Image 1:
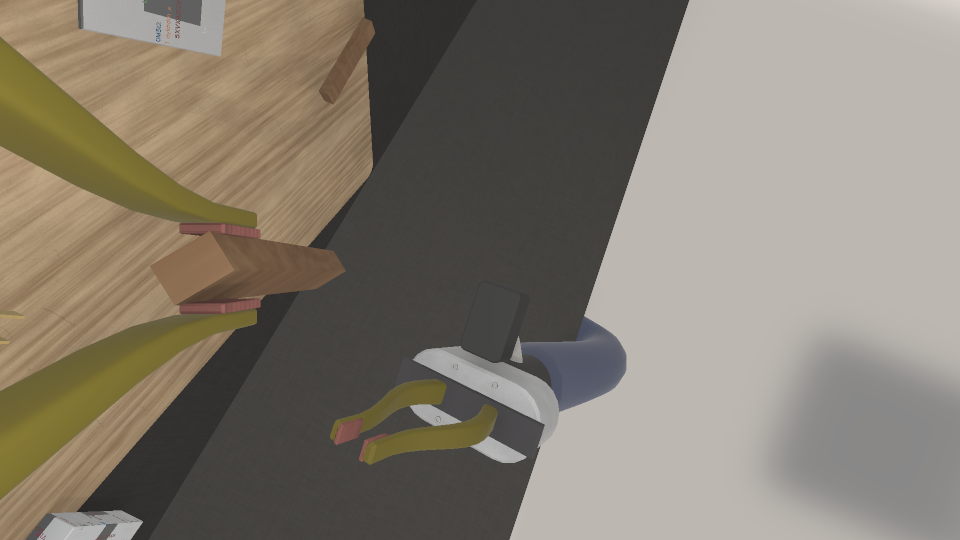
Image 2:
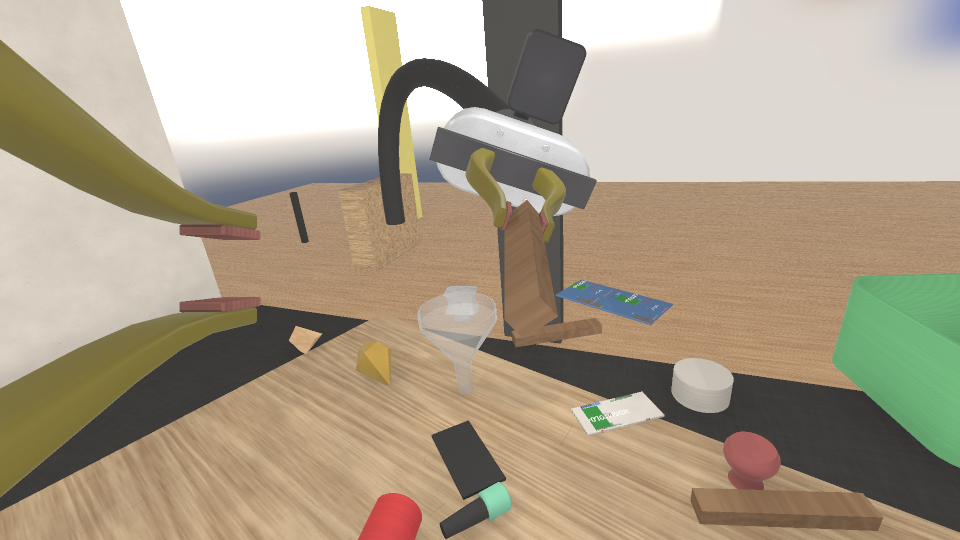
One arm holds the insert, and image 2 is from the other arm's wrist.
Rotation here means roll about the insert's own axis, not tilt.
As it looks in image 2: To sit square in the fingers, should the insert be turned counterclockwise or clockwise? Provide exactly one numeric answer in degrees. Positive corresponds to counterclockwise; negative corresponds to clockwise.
31
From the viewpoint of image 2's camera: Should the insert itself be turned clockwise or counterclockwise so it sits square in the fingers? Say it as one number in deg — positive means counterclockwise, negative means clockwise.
31
